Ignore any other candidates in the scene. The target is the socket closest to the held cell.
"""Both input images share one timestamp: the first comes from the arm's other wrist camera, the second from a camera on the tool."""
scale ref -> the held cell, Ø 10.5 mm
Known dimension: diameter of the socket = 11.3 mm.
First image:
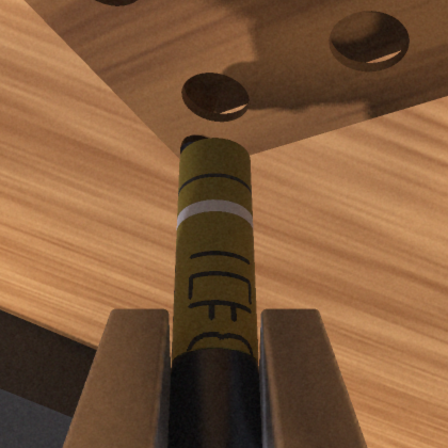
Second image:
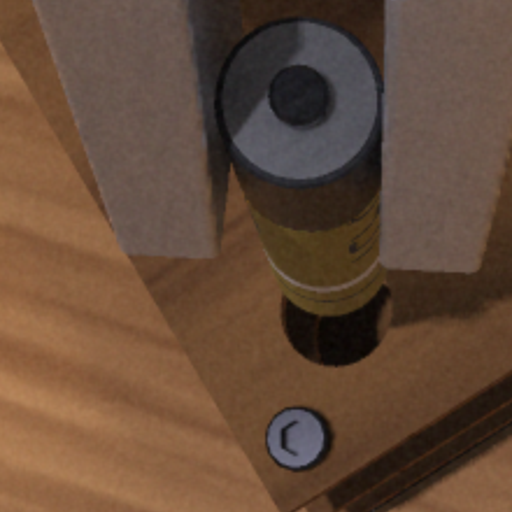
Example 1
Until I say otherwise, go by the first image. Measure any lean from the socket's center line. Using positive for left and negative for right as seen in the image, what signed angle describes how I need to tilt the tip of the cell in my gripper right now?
-10°
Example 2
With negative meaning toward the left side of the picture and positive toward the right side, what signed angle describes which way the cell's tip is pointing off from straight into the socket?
-10°
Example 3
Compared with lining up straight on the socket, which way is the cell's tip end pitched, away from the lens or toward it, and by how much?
Away from the lens, 2°
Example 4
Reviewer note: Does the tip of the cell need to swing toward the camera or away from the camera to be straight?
The tip needs to swing 2° toward the camera.
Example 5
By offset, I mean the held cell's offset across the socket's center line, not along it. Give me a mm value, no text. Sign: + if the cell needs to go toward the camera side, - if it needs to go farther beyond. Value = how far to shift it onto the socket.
-2.4
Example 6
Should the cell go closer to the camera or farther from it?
Farther
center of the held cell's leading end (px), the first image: (214, 159)
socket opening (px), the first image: (215, 98)
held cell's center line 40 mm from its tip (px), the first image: (214, 432)
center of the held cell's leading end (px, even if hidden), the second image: (330, 257)
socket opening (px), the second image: (336, 309)
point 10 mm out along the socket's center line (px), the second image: (312, 289)
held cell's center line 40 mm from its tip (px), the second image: (303, 120)
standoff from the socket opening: 1.44 cm
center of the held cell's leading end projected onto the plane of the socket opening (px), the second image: (362, 289)
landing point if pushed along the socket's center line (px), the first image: (230, 91)
